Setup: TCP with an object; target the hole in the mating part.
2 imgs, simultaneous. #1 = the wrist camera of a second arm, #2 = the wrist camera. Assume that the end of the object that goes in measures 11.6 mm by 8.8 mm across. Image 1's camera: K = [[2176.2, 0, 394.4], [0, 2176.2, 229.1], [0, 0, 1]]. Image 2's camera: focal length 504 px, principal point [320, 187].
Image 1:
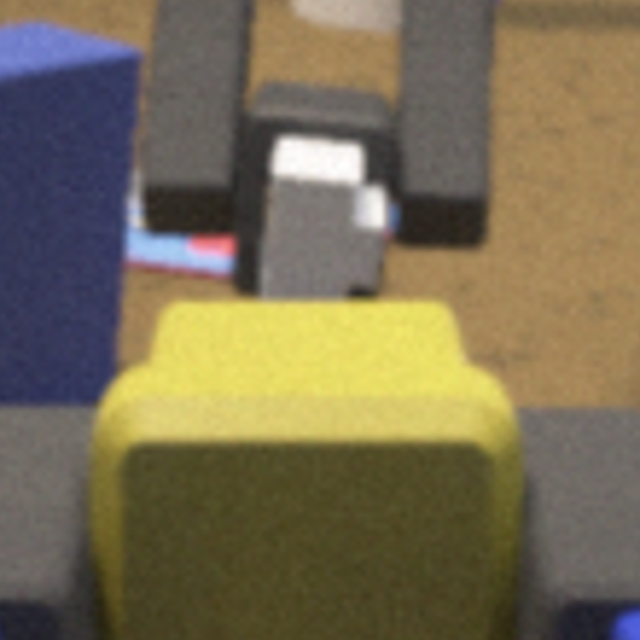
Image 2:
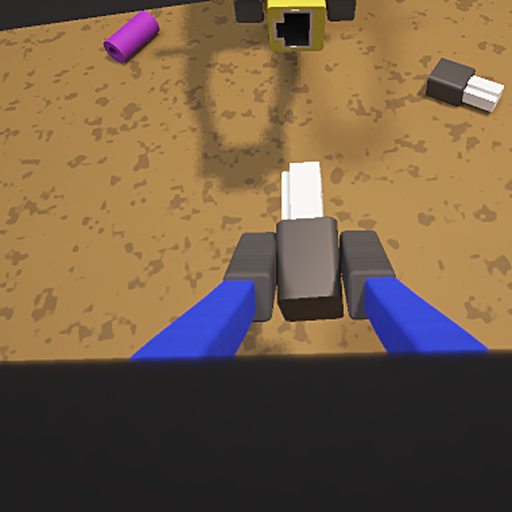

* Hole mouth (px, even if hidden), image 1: [307, 449]
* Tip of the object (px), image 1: [308, 249]
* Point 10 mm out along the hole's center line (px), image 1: [307, 397]
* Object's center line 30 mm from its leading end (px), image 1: [316, 178]
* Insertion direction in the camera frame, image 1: [0.04, 0.21, -0.98]
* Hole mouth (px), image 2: [296, 29]
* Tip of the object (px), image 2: [306, 175]
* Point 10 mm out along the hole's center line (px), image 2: [298, 55]
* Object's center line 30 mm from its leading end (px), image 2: [311, 299]
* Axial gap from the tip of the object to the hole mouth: 49 mm
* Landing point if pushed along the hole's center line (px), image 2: [296, 29]
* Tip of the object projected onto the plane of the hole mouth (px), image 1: [307, 447]
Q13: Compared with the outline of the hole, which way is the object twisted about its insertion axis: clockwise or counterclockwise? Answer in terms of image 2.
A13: It's twisted counterclockwise.
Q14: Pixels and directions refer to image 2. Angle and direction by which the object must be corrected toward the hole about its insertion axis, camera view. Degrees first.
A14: 6° clockwise
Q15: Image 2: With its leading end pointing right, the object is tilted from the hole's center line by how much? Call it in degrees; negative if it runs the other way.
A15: 1
